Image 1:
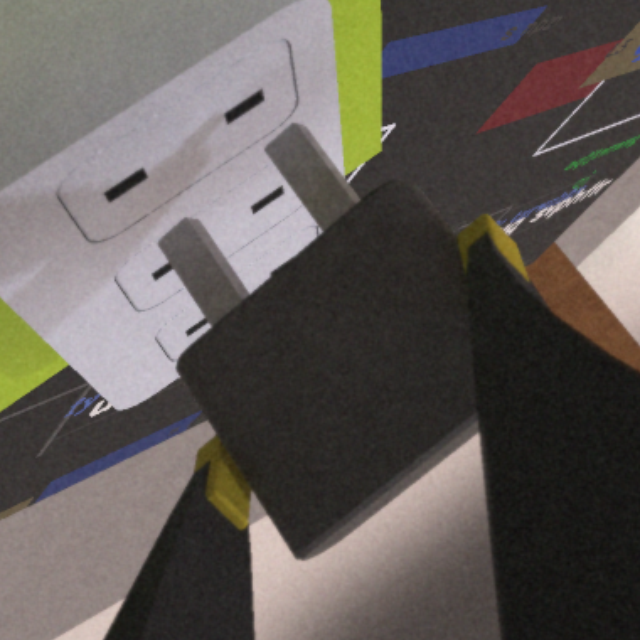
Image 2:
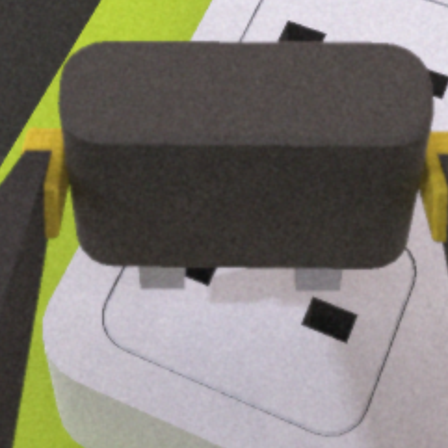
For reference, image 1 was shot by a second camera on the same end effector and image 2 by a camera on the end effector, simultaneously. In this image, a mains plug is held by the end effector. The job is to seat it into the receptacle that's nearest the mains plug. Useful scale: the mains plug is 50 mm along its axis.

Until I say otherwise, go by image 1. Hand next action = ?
Twist the mains plug 23° clockwise, as seen from its rear end. Move the mains plug 2.1 mm to the left and 4.0 mm further from the camera. Then slide it straight in.
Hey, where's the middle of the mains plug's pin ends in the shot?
(229, 182)
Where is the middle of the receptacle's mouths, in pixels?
(186, 145)
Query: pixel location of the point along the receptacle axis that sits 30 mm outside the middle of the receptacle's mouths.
(296, 300)
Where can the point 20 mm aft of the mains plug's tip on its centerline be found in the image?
(304, 290)
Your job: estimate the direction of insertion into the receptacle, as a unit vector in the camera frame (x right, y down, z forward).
[-0.57, -0.73, 0.37]
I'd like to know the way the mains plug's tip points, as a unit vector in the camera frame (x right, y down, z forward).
[-0.55, -0.74, 0.38]
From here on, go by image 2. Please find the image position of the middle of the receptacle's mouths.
(260, 291)
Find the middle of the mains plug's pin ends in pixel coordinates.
(239, 278)
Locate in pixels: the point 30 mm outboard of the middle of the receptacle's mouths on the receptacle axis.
(263, 189)
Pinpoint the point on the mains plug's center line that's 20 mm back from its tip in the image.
(241, 210)
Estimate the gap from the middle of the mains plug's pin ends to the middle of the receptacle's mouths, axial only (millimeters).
10.5
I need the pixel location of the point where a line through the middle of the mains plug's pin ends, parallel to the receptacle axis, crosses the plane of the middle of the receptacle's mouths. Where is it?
(239, 311)
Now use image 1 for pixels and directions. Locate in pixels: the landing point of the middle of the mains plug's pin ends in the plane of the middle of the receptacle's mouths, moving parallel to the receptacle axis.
(191, 130)
